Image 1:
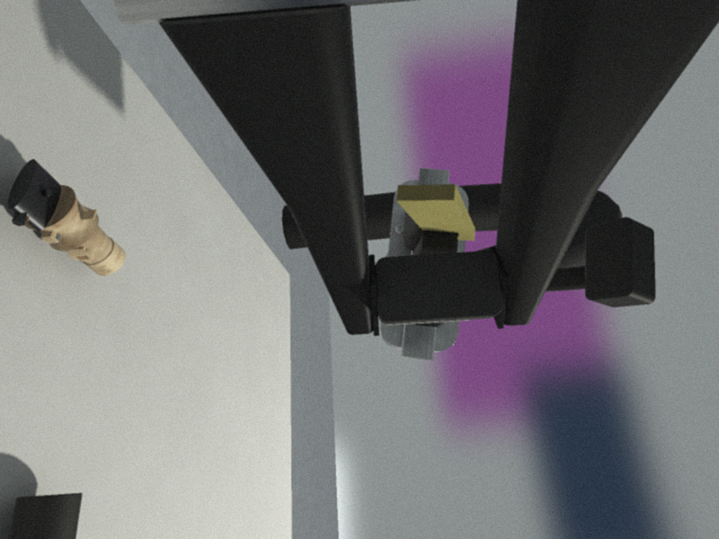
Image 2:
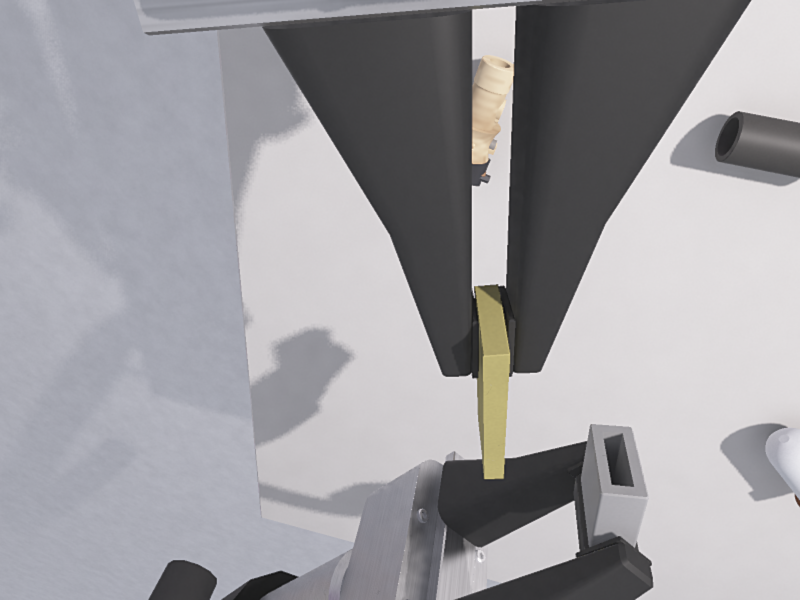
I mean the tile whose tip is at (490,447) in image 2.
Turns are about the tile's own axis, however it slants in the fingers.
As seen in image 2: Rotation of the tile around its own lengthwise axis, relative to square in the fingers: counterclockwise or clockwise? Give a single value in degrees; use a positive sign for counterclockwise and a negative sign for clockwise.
-1
